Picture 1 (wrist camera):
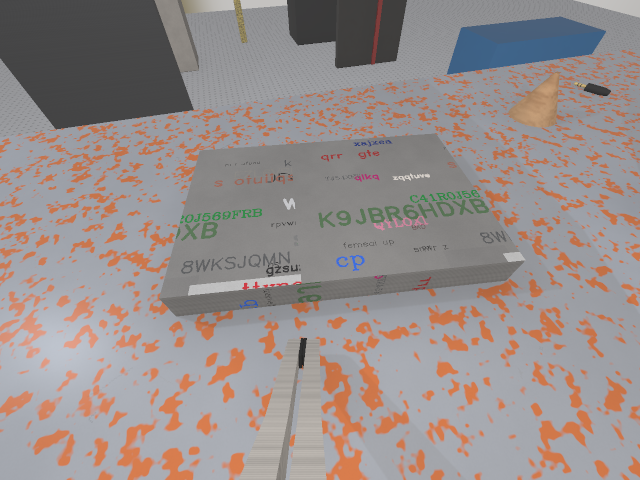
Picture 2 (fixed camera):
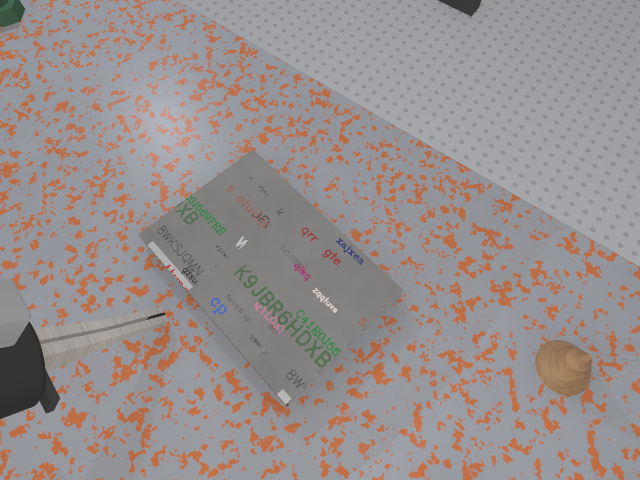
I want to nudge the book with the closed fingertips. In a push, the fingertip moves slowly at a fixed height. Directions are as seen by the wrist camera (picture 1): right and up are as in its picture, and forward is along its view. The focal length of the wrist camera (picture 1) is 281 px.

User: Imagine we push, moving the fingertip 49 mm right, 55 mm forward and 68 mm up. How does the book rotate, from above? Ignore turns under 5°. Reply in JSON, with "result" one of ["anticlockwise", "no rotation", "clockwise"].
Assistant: {"result": "anticlockwise"}

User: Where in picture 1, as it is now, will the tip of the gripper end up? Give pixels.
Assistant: (375, 223)

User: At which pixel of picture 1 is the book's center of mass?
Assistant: (332, 206)
